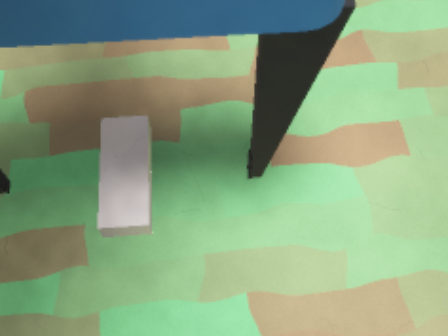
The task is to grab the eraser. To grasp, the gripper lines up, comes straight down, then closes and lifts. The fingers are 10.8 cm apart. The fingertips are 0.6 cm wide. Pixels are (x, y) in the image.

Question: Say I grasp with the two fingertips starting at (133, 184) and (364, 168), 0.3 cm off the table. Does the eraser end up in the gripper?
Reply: No
